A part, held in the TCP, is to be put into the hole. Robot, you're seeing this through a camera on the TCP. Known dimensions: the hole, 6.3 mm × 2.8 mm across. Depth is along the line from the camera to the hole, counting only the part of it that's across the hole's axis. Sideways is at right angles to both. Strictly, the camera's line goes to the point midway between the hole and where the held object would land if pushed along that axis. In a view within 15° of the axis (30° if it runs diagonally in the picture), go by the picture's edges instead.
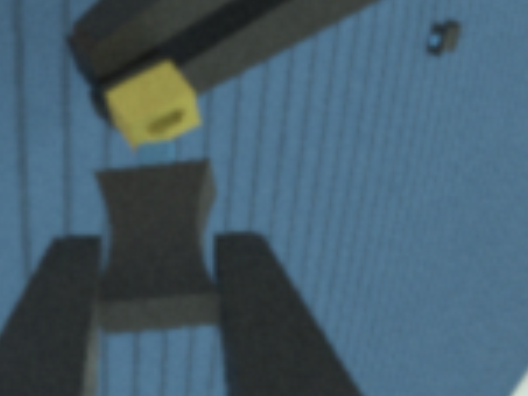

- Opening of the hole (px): [165, 124]
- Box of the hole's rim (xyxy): [146, 110, 184, 137]

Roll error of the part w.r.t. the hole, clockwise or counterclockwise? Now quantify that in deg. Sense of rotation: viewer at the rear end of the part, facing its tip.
Hard to tell from this view: probably between 26.0° clockwise and 7.0° counterclockwise. I'd look again from closer, or from another side.
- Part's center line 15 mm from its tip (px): [157, 234]
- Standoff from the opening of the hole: 1.3 mm
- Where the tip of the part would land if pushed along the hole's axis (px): [151, 139]
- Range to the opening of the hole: 14.3 cm

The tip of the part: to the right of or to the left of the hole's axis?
Left

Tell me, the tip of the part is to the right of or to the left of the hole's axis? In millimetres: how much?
3.0 mm left

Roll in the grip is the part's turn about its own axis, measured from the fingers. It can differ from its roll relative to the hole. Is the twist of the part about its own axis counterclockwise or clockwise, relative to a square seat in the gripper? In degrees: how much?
Unclear from this view: probably between 0.0° and 33.0° counterclockwise. A closer look or another angle would help.

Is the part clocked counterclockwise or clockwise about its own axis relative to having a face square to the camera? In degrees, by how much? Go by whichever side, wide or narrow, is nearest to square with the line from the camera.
Unclear from this view: somewhere between 6.0° clockwise and 27.0° counterclockwise. A closer look or another angle would help.

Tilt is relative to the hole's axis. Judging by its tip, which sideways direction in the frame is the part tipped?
Right

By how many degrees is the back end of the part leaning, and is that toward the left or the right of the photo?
27.1°, toward the left.
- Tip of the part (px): [155, 145]
